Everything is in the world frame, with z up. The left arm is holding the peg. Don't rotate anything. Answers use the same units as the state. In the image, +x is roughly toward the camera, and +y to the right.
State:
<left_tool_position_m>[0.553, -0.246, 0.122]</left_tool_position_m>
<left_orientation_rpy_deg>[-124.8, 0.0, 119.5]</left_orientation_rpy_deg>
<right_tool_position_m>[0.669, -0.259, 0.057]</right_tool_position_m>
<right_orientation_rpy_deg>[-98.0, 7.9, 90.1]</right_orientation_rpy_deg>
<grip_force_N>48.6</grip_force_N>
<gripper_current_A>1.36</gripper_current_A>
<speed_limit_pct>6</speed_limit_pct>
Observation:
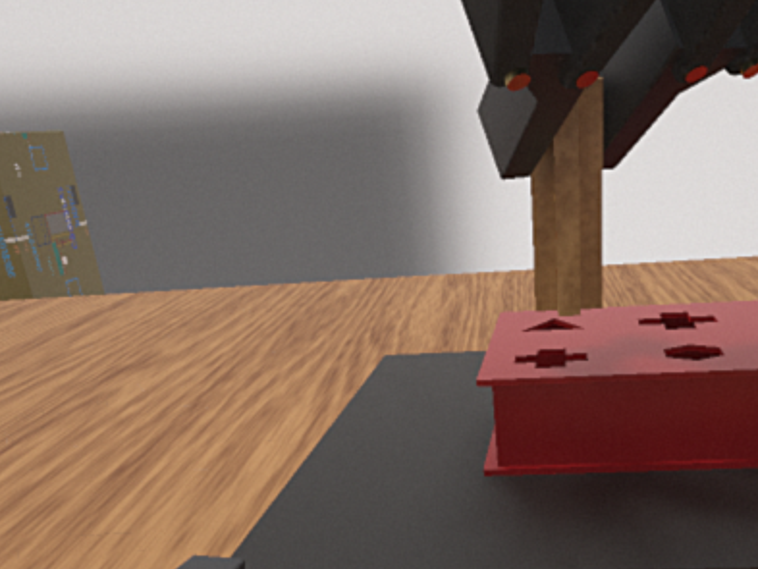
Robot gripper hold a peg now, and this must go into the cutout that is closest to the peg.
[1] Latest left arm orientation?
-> [-124.8, 0.0, 119.5]
